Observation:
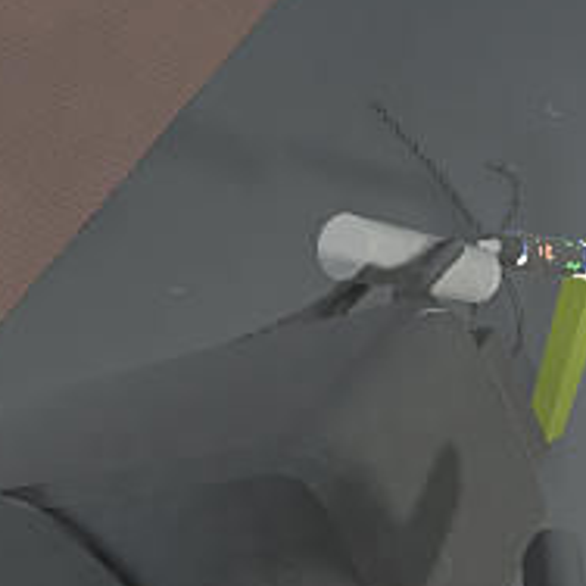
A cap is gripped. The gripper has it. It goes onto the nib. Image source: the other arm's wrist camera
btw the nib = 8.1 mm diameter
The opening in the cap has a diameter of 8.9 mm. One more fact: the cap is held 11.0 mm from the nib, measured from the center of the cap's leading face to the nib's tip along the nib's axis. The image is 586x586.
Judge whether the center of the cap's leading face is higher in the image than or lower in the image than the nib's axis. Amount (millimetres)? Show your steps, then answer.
Leading end at [477, 275], nib at [482, 245]
Gap along the axis ≈ 11.0 mm
Pushed straight on, it lands at [500, 277]
Its miss has a component of 29.9 px down in the image
Scale that way ≈ 4.13 px/mm
Offset = 29.9 / 4.13 = 7.2 mm
Final answer: Lower, 7.2 mm
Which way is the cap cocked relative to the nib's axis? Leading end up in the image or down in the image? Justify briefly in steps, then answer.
Leading end at [477, 275]
50 mm back along its center line: [345, 247]
If it were straight, that would be at [347, 262]
The difference has a component of 14.5 px up in the image
At about 5.19 px/mm, that's 14.5 / 5.19 = 2.8 mm
Its tail end leans asin(2.8 / 50) = 3° that way, so its leading end points down in the image
Final answer: Down
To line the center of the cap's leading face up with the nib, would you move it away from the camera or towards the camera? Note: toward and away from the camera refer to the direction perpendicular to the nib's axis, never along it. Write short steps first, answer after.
Leading end at [477, 275], nib at [482, 245]
Gap along the axis ≈ 11.0 mm
Pushed straight on, it lands at [500, 277]
Its miss has a component of 22.0 px towards the camera
Scale that way ≈ 3.57 px/mm
Offset = 22.0 / 3.57 = 6.2 mm
Final answer: Away
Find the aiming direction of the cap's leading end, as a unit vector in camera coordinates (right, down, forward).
[0.55, 0.02, 0.83]
